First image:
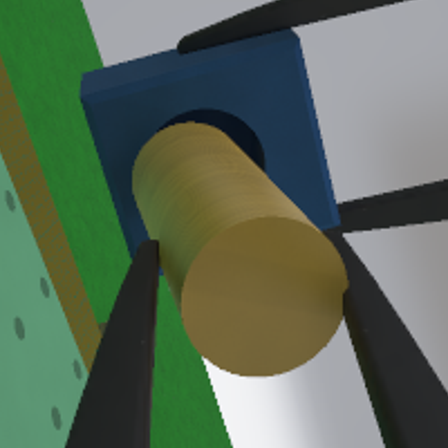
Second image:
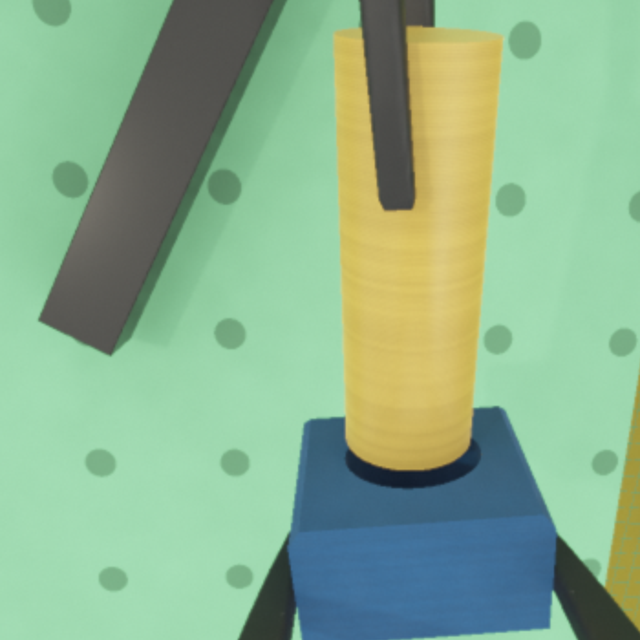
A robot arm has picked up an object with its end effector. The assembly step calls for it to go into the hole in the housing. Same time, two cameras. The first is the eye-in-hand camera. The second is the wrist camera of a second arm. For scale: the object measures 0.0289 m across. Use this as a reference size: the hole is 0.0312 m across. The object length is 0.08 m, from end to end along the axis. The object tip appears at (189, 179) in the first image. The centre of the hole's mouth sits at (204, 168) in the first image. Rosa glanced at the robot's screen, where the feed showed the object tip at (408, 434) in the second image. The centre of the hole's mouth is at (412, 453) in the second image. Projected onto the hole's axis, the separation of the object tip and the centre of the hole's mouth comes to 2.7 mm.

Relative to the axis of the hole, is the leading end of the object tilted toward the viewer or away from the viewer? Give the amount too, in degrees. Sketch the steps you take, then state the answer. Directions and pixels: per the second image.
Leading end at (408, 434)
50 mm back along its center line: (413, 215)
If it were straight, that would be at (397, 210)
The difference has a component of 4.7 px toward the viewer
At about 0.98 px/mm, that's 4.7 / 0.98 = 4.8 mm
Its rear end leans asin(4.8 / 50) = 6° that way, so its leading end points away from the viewer
Answer: 6° away
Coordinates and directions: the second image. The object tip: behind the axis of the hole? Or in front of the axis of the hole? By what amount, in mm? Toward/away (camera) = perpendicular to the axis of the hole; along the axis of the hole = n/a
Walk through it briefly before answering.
The second image: leading end at (408, 434), hole at (412, 453)
The first image: leading end at (189, 179), hole at (204, 168)
Let g be the gap along the axis, d the offset away from the second image's camera, and s the offset to the right in the second image
s ≈ -0.9 mm
In the second image it looks 4.4 mm out along the axis: 0.88 g + 0.47 d = 4.4
In the first image it looks -4.4 mm across the axis (right is positive): -1.0 d + 0.07 s = -4.4
Solving: g = 2.7 mm, d = 4.3 mm
Answer: 4.3 mm behind
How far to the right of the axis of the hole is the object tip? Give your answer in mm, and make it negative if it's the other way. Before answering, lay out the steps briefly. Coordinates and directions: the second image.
Leading end at (408, 434), hole at (412, 453)
Gap along the axis ≈ 2.7 mm
Pushed straight in, it lands at (408, 445)
Its miss has a component of 4.0 px to the left
Scale that way ≈ 4.32 px/mm
Offset = 4.0 / 4.32 = 0.9 mm
Answer: -0.9
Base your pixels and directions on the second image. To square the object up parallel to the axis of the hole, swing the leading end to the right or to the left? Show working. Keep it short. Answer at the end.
Leading end at (408, 434)
50 mm back along its center line: (413, 215)
If it were straight, that would be at (397, 210)
The difference has a component of 15.8 px to the right
At about 5.1 px/mm, that's 15.8 / 5.1 = 3.1 mm
Its rear end leans asin(3.1 / 50) = 4° that way, so its leading end points to the left
Answer: Right
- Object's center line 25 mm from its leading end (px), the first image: (207, 206)
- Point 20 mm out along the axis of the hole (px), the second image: (409, 372)
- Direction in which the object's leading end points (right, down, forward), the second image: [-0.02, 0.82, 0.58]
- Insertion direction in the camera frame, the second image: [0.05, 0.87, 0.50]
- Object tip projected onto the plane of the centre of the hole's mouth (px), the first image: (188, 175)
